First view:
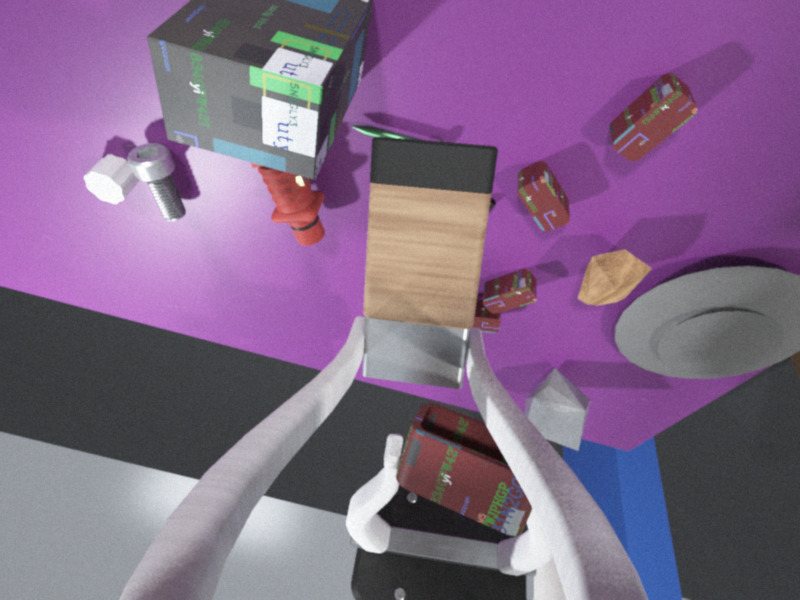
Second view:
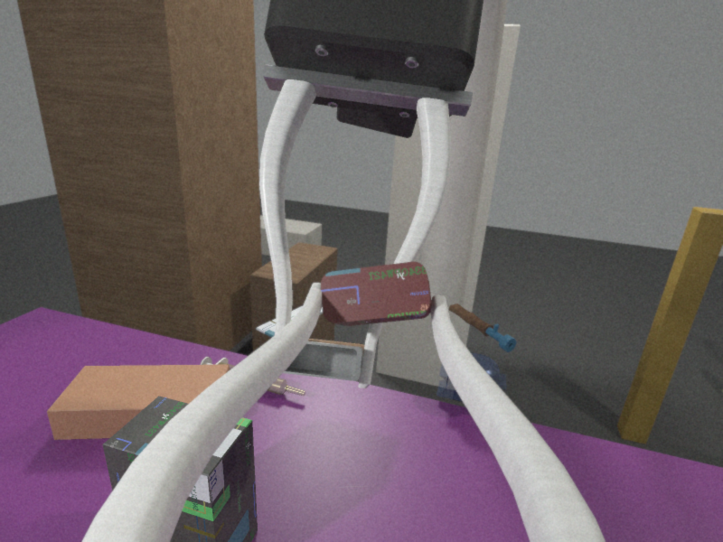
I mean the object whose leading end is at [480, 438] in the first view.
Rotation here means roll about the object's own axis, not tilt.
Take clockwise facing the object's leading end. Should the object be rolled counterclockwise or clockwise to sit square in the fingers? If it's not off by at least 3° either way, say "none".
Counterclockwise

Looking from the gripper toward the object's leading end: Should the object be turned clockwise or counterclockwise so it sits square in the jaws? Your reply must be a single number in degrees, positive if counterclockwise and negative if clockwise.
-11

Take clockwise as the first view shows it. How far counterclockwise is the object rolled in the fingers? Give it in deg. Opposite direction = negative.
-11
